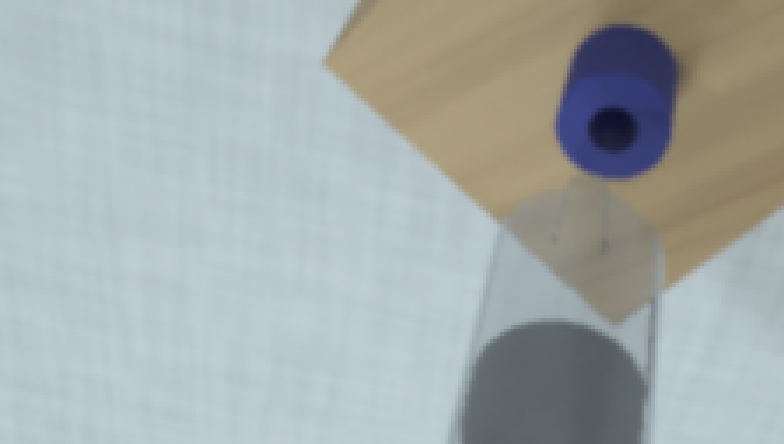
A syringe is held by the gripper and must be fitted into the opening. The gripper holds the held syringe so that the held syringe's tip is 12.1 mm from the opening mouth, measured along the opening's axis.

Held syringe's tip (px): (588, 189)
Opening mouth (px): (613, 130)
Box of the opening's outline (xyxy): [587, 106, 638, 153]
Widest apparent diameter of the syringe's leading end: 41 px
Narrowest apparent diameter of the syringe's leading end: 36 px
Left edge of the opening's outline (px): (588, 125)
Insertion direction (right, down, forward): [0.15, -0.68, 0.72]
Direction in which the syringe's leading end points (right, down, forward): [0.12, -0.68, 0.72]
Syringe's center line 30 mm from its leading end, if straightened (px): (548, 382)
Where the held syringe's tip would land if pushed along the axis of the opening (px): (600, 129)
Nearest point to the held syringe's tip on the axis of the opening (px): (601, 190)
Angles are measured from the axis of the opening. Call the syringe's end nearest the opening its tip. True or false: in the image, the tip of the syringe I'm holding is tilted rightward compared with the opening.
False
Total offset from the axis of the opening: 1.3 mm
